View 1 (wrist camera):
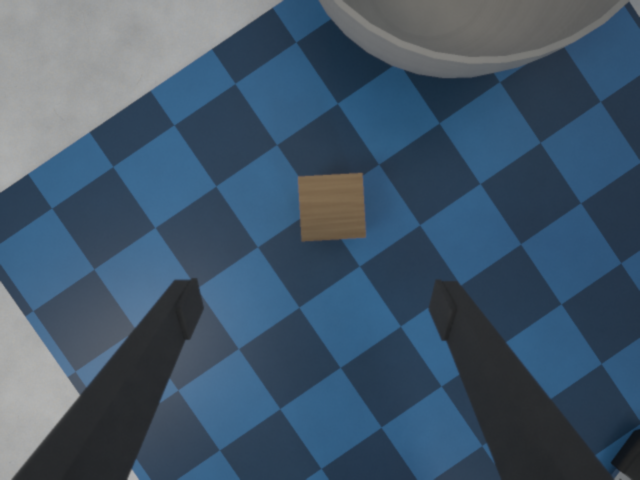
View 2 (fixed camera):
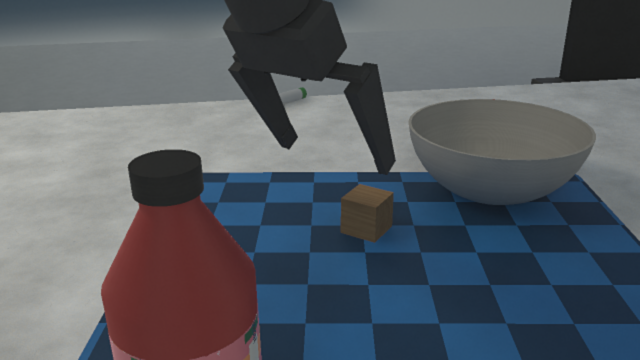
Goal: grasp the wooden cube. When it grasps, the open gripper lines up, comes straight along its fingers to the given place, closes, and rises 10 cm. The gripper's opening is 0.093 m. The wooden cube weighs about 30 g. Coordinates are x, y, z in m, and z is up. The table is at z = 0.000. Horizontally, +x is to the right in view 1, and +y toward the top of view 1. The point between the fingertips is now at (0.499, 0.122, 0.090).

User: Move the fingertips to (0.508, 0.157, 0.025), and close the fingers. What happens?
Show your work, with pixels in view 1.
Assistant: Open fingertips: (254, 216) and (407, 217)
Their height above the table: 0.025 m
Way in: clear.
The fingers overlap it by 0.017 m from their tips.
Width at the pads: 0.037 m
Once gripped, the pads press on it head-on.
Weight: about 30 g
Center of mass: (330, 209)
The pads can hold that.
Answer: It's held firmly, and lifts cleanly.
